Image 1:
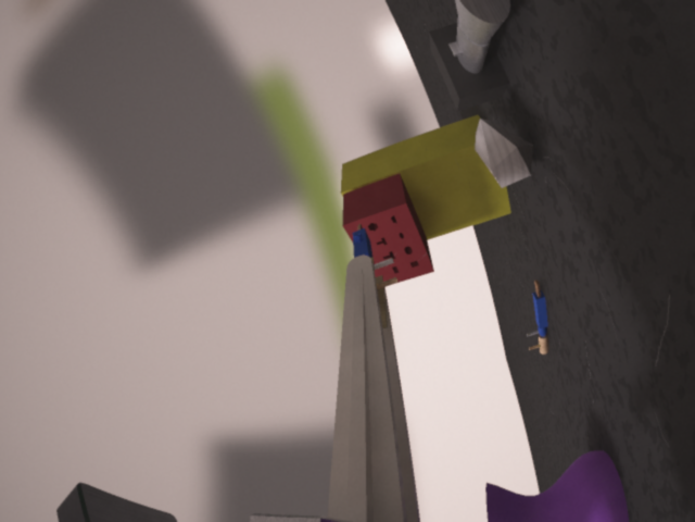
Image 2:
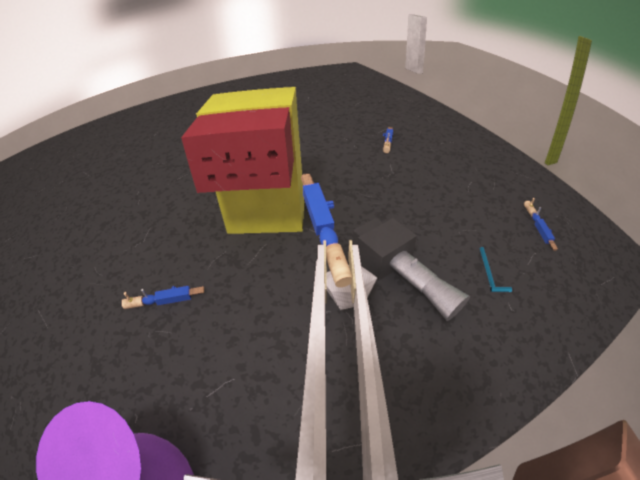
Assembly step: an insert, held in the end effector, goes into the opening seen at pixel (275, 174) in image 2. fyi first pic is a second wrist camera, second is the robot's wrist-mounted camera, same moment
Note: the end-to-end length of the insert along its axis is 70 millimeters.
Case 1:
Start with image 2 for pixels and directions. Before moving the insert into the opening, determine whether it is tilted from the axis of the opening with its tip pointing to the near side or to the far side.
near side
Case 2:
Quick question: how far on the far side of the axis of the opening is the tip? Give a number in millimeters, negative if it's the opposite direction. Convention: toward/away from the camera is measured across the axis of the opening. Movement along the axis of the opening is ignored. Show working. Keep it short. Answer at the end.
Image 2: tip at (305, 175), opening at (275, 174)
Image 1: tip at (360, 228), opening at (394, 219)
Let g be the gap along the axis, d the offset away from image 2's camera, and s the offset to the right in image 2
s ≈ 18.1 mm
In image 2 it looks -2.6 mm out along the axis: 0.54 g + 0.84 d - 0.07 s = -2.6
In image 1 it looks -18.7 mm across the axis (right is positive): 1.0 d - 0.03 s = -18.7
Solving: g = 25.8 mm, d = -18.2 mm
Final answer: -18.2
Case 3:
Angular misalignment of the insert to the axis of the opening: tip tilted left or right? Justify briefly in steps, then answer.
Tip at (305, 175)
50 mm back along its center line: (331, 245)
If it were straight, that would be at (301, 237)
The difference has a component of 30.9 px right
At about 2.27 px/mm, that's 30.9 / 2.27 = 13.6 mm
Its back end leans asin(13.6 / 50) = 16° that way, so its tip points left
Final answer: left
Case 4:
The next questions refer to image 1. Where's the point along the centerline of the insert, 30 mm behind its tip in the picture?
(363, 252)
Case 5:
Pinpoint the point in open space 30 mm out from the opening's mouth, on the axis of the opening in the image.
(398, 252)
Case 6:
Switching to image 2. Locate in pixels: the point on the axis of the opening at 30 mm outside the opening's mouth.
(269, 202)
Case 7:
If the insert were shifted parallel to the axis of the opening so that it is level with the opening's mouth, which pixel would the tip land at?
(307, 153)
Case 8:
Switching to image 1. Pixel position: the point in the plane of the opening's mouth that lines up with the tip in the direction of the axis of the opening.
(359, 201)
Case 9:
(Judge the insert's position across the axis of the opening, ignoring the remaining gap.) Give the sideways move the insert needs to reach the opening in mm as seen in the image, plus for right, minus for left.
+19.9 mm
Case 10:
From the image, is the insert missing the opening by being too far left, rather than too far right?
Yes
